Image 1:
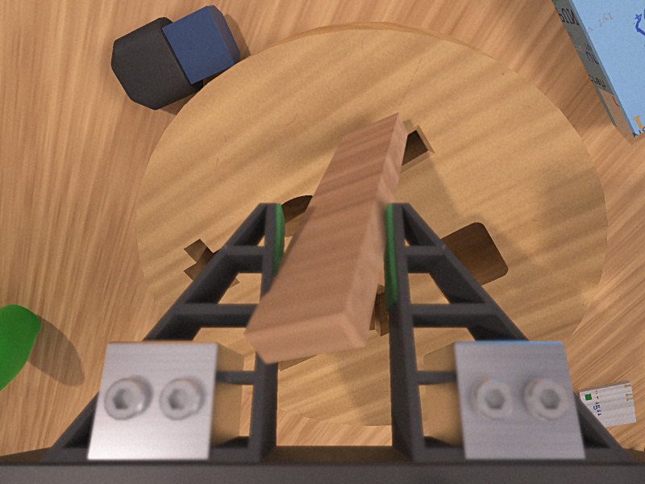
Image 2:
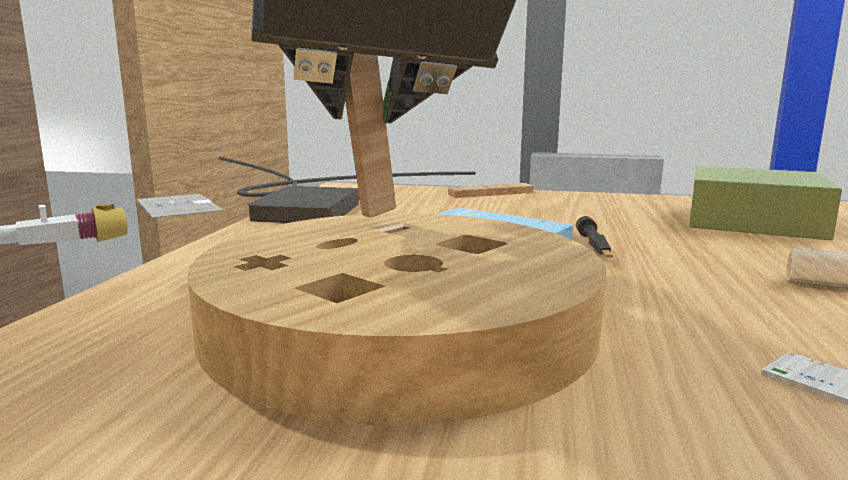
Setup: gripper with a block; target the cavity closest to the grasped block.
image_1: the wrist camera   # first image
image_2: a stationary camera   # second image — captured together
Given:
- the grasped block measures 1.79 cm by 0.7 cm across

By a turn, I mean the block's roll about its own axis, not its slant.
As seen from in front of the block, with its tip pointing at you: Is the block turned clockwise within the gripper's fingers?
yes
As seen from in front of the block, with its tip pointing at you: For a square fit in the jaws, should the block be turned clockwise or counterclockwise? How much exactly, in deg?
28.1 degrees counterclockwise
